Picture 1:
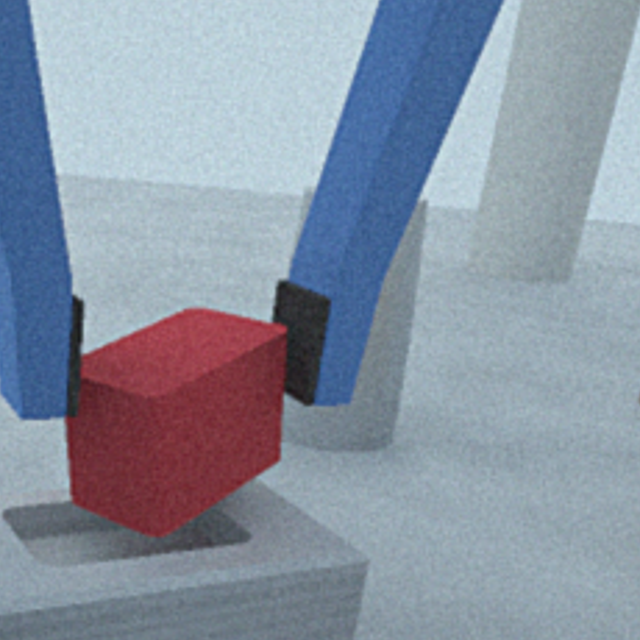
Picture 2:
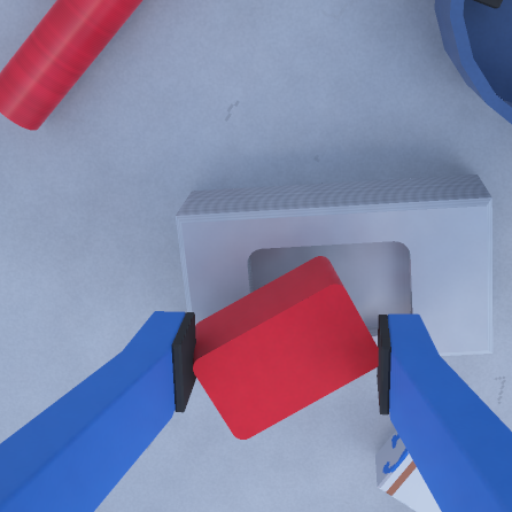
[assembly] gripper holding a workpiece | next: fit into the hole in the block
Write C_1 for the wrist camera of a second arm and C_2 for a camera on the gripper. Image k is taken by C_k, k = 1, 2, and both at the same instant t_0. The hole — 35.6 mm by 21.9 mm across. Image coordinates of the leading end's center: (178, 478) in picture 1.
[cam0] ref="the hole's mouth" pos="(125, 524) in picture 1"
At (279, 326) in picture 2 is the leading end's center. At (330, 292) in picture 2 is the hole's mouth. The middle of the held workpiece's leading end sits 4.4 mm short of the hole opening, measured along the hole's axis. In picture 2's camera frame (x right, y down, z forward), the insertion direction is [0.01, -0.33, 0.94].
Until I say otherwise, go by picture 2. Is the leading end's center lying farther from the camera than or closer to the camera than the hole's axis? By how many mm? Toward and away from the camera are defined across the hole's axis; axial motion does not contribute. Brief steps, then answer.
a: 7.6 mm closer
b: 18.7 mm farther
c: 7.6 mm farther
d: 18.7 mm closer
Picture 2: leading end at (279, 326), hole at (330, 292)
Picture 1: leading end at (178, 478), hole at (125, 524)
Let g be the gap along the axis, d the offset away from picture 2's camera, and s the offset to the right in picture 2
s ≈ -10.4 mm
In picture 2 it looks 7.9 mm out along the axis: 0.35 g + 0.94 d + 0.07 s = 7.9
In picture 1 it looks 8.2 mm out along the axis: 0.91 g + 0.4 d - 0.12 s = 8.2
Solving: g = 4.3 mm, d = 7.6 mm
Answer: c
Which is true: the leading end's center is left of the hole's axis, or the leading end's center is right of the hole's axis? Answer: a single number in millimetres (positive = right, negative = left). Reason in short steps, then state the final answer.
Leading end at (279, 326), hole at (330, 292)
Gap along the axis ≈ 4.4 mm
Pushed straight in, it lands at (280, 319)
Its miss has a component of 47.1 px left
Scale that way ≈ 4.52 px/mm
Offset = 47.1 / 4.52 = 10.4 mm
Answer: -10.4
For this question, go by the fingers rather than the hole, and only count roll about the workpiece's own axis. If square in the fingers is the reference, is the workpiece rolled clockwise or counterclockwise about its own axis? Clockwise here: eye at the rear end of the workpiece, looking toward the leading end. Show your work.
Across its leading end, its midline runs from (212, 363) to (345, 289)
Square in the fingers, that would run from (202, 329) to (354, 323)
So it's rolled about 29° counterclockwise
Answer: Counterclockwise
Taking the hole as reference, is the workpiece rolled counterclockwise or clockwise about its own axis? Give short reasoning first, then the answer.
Across its leading end, its midline runs from (212, 363) to (345, 289)
Matched to the hole, that would run from (202, 335) to (354, 318)
So it's rolled about 24° counterclockwise
Answer: Counterclockwise
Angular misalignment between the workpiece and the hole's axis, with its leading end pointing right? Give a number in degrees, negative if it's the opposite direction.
-8
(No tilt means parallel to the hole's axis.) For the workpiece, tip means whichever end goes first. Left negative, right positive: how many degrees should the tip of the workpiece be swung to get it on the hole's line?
8°
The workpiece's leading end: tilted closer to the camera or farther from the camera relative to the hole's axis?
Farther
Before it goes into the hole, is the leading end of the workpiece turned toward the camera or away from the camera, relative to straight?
away
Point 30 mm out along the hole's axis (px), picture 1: (141, 335)
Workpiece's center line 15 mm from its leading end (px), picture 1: (176, 393)
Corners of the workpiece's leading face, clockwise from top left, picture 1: (64, 500), (193, 427), (286, 457), (158, 541)
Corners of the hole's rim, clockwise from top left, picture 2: (245, 249), (410, 240), (413, 334), (254, 342)
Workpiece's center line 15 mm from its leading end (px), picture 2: (285, 349)
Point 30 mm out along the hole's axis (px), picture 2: (328, 347)
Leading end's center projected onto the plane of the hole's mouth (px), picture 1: (175, 503)
